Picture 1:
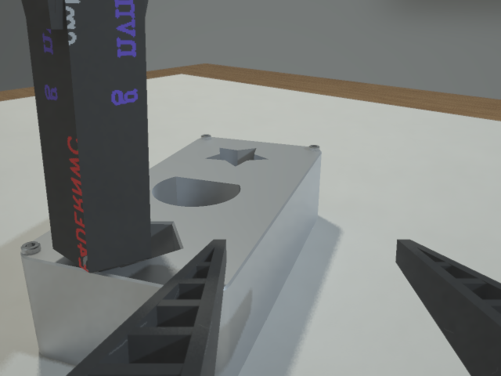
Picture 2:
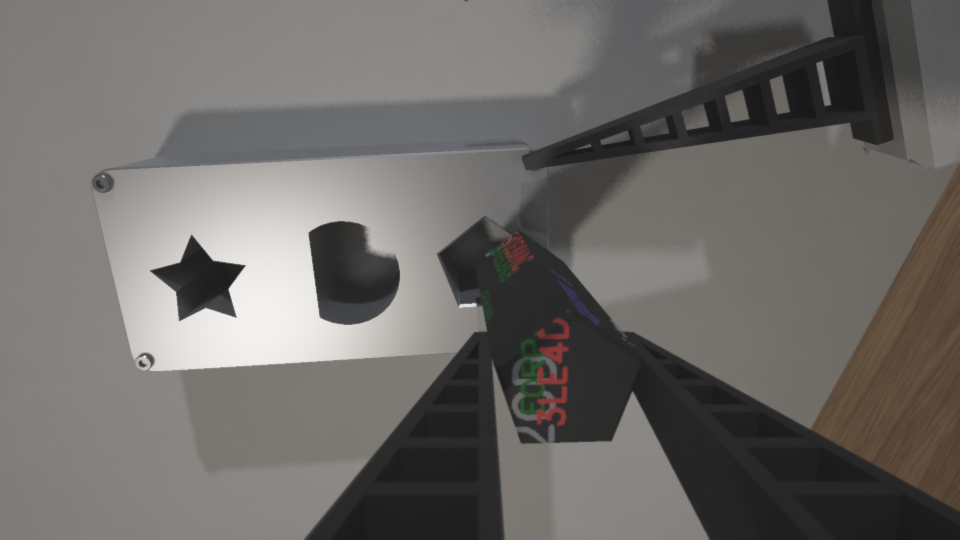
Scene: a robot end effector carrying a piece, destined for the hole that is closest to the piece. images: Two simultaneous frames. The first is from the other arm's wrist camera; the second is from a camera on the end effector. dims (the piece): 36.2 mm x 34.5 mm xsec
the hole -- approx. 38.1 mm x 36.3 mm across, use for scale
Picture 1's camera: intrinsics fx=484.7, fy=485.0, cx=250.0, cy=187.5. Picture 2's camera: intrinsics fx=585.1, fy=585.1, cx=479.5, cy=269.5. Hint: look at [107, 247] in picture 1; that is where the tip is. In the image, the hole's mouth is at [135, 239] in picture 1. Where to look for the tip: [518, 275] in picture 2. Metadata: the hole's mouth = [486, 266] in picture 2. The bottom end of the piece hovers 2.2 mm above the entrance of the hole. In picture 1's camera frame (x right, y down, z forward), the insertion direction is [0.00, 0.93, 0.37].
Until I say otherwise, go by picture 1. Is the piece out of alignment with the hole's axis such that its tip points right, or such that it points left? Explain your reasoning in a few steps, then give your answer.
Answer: Tip at [107, 247]
50 mm back along its center line: [98, 116]
If it were straight, that would be at [92, 116]
The difference has a component of 6.8 px right
At about 3.12 px/mm, that's 6.8 / 3.12 = 2.2 mm
Its tail end leans asin(2.2 / 50) = 3° that way, so its tip points left
Answer: Left

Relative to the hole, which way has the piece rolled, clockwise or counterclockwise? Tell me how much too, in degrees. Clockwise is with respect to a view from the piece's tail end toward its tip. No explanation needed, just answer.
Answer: 3° clockwise

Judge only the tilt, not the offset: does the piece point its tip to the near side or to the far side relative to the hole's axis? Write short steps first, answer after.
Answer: Tip at [107, 247]
50 mm back along its center line: [98, 116]
If it were straight, that would be at [92, 116]
The difference has a component of 1.1 px to the near side
At about 0.67 px/mm, that's 1.1 / 0.67 = 1.6 mm
Its tail end leans asin(1.6 / 50) = 2° that way, so its tip points to the far side
Answer: Far side

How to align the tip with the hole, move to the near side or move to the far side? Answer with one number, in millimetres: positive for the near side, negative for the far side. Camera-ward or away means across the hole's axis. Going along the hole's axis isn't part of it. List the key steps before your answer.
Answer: Picture 1: tip at [107, 247], hole at [135, 239]
Picture 2: tip at [518, 275], hole at [486, 266]
Let g be the gap along the axis, d the offset away from picture 1's camera, and s the offset to the right in picture 1
s ≈ -10.5 mm
In picture 1 it looks -1.8 mm out along the axis: 0.89 g + 0.45 d + 0.01 s = -1.8
In picture 2 it looks 11.7 mm across the axis (right is positive): -0.9 d - 0.43 s = 11.7
Solving: g = 2.1 mm, d = -8.0 mm
Answer: -8.0

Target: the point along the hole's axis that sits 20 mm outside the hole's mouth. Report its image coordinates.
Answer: [130, 193]

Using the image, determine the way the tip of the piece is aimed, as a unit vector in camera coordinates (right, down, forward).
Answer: [-0.05, 0.92, 0.39]

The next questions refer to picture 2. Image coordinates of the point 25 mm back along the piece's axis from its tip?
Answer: [526, 292]

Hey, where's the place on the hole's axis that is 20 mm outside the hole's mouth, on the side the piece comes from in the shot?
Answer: [490, 281]

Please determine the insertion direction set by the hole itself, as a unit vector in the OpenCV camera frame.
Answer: [-0.05, -0.29, 0.95]

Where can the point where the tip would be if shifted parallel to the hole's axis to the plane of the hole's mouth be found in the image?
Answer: [517, 273]

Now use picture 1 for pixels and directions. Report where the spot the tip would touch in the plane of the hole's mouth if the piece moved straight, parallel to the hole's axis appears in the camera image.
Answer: [108, 252]
